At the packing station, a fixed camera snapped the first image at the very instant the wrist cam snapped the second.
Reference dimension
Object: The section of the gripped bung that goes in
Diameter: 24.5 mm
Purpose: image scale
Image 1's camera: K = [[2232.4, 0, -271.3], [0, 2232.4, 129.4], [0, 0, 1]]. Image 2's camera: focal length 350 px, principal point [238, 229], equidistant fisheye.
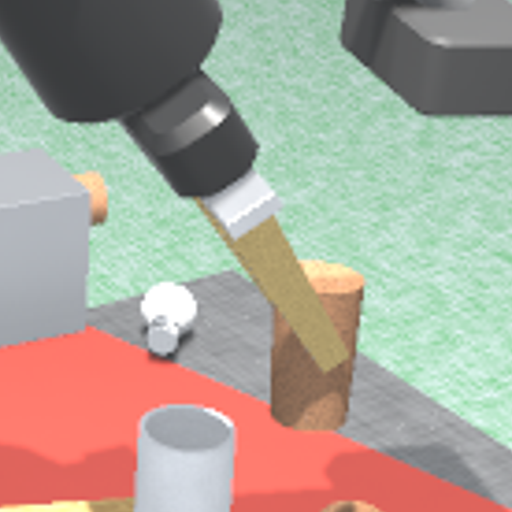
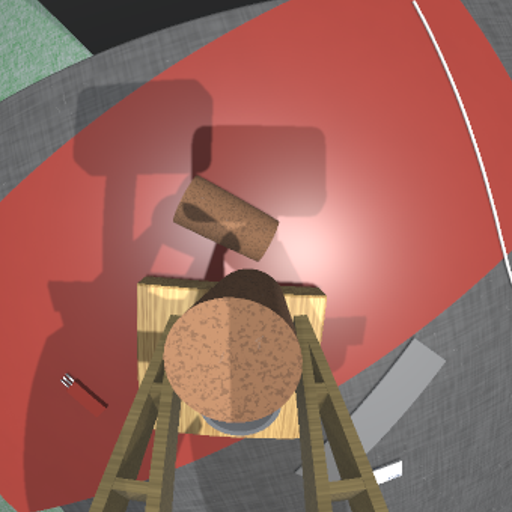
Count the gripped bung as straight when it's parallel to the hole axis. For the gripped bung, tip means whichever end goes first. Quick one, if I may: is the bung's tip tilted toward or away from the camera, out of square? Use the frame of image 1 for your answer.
Toward

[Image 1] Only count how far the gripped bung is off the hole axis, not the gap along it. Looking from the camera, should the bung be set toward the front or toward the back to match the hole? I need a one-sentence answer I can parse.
It should be set toward the front.

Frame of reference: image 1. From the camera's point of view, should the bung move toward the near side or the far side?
Toward the near side.

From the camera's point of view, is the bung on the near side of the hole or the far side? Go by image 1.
The far side.

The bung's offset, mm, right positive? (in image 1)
35.1 mm

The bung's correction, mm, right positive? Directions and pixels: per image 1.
-35.1 mm

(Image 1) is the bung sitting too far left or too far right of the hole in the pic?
too far right
